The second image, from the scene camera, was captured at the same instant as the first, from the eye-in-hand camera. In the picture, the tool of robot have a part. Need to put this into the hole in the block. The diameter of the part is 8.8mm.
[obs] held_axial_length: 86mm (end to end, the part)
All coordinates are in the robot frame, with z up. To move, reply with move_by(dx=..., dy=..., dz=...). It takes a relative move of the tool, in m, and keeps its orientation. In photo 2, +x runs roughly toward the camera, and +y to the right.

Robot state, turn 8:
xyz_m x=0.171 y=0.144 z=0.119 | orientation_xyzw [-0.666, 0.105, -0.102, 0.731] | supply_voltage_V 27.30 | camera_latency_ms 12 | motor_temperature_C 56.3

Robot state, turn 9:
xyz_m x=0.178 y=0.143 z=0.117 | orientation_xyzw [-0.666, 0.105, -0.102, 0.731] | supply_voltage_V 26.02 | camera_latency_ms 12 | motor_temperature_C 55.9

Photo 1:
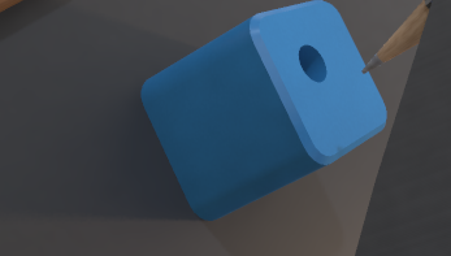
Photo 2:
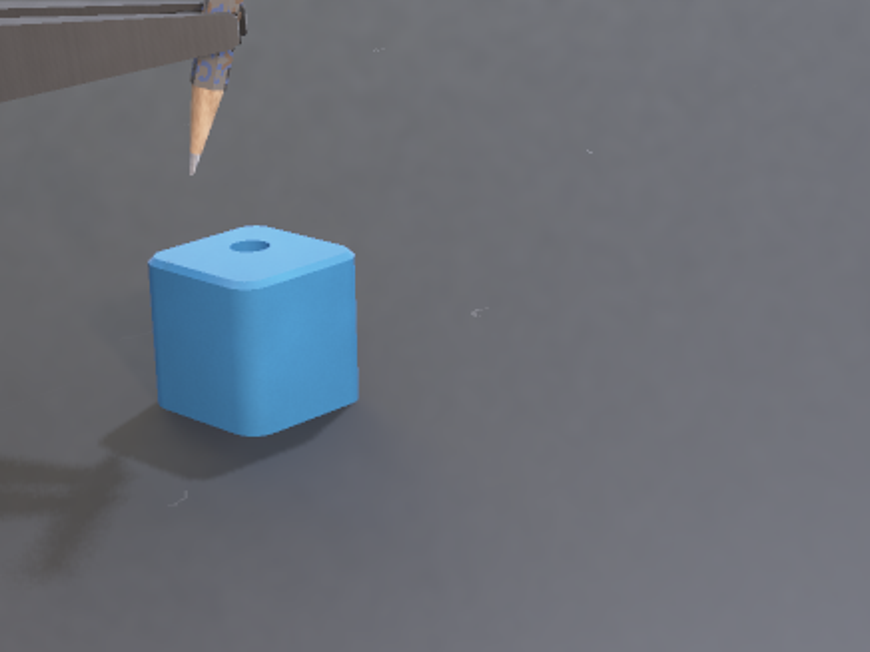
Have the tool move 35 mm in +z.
move_by(dx=0.000, dy=0.000, dz=0.035)
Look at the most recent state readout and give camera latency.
12 ms
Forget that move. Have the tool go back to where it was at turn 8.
move_by(dx=-0.007, dy=0.001, dz=0.002)
